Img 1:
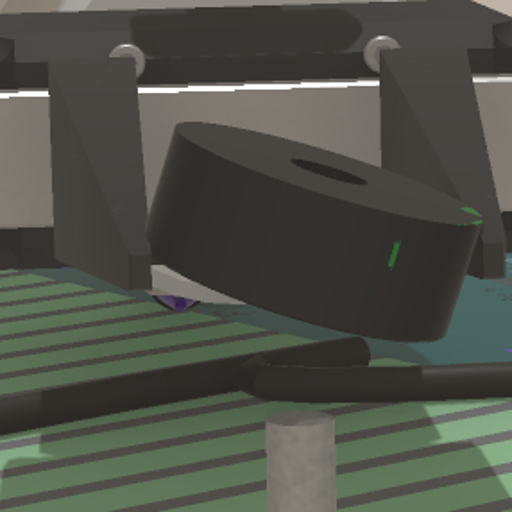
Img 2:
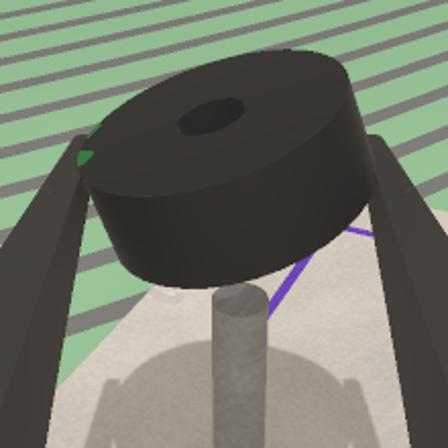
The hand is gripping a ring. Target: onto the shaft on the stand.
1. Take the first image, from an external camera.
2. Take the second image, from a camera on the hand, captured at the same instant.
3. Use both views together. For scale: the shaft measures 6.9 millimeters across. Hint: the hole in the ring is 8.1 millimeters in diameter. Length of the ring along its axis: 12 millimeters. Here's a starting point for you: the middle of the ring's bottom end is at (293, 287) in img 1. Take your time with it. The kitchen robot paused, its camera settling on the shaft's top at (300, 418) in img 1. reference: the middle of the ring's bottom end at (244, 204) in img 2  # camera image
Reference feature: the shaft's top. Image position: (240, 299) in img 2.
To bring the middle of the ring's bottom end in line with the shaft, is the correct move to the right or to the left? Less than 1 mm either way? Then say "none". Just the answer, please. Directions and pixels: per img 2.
none
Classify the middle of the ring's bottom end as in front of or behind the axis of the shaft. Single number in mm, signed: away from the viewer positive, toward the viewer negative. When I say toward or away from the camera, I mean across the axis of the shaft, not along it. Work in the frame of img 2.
+1
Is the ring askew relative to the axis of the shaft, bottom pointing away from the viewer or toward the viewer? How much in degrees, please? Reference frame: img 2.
Toward, 2°
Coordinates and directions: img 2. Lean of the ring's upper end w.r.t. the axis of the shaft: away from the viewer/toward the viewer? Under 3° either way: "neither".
neither
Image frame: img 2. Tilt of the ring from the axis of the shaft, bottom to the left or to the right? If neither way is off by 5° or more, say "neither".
Right
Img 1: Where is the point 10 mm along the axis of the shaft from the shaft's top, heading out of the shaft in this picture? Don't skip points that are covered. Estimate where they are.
(297, 320)
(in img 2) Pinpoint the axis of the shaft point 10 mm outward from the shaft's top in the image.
(240, 233)
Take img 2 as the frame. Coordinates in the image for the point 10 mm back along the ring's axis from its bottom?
(217, 132)
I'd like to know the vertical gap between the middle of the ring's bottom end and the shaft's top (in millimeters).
14 mm
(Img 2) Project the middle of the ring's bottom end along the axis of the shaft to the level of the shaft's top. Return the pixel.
(243, 294)
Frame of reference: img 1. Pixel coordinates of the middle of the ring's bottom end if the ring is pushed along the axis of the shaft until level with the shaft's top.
(296, 420)
